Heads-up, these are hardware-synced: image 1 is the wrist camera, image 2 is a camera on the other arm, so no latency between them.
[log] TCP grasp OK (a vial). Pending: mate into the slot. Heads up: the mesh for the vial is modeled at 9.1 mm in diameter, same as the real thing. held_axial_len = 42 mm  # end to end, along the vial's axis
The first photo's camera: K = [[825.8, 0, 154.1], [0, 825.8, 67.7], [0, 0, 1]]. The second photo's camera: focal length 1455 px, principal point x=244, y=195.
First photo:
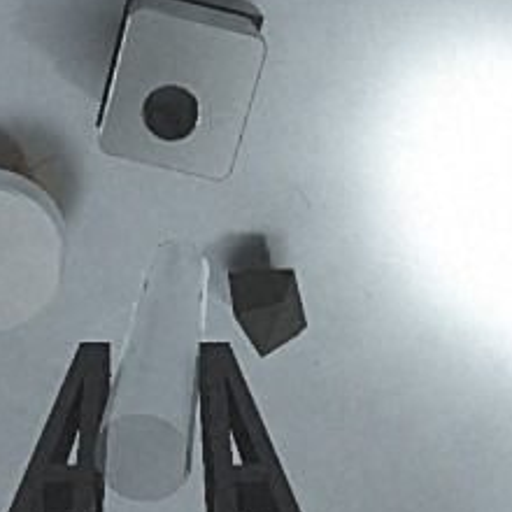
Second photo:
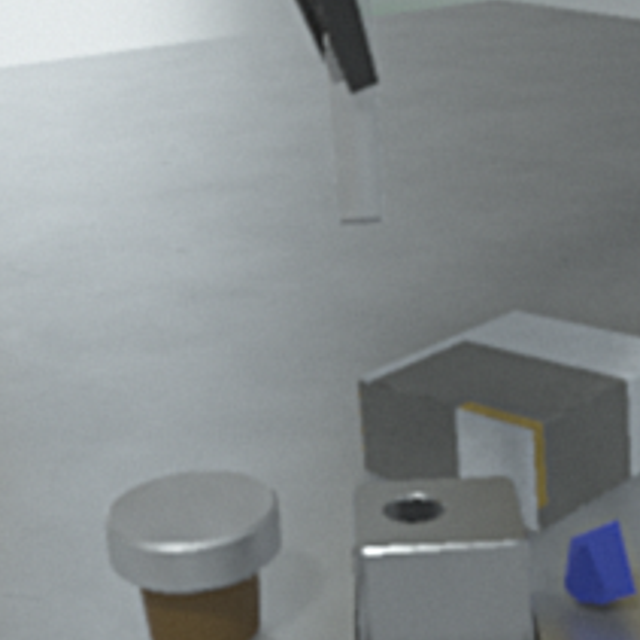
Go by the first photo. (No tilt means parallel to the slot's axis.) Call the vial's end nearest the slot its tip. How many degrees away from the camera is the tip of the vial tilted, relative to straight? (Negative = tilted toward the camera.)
3°

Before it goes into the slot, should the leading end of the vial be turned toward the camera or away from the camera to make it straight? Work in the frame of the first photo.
toward

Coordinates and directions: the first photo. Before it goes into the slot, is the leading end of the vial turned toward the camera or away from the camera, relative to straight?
away

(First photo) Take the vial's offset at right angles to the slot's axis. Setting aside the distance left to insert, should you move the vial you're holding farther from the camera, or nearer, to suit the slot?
Nearer

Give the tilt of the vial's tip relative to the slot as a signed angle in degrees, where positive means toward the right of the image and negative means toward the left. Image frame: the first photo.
+6°

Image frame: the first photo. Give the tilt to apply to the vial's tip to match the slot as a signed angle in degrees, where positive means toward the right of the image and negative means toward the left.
-6°
